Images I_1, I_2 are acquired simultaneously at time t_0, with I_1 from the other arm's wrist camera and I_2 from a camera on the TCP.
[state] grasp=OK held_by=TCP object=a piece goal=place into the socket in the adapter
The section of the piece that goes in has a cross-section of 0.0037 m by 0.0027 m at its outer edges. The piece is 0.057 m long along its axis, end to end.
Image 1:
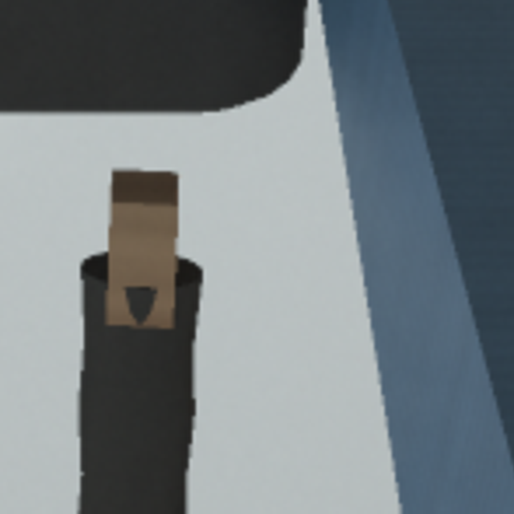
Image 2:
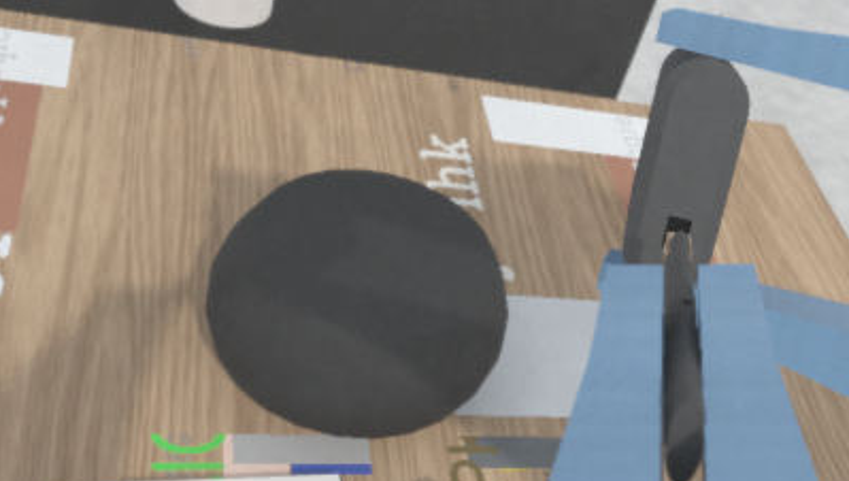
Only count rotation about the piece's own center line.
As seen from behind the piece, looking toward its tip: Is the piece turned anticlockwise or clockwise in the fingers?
clockwise
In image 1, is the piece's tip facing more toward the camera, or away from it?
toward
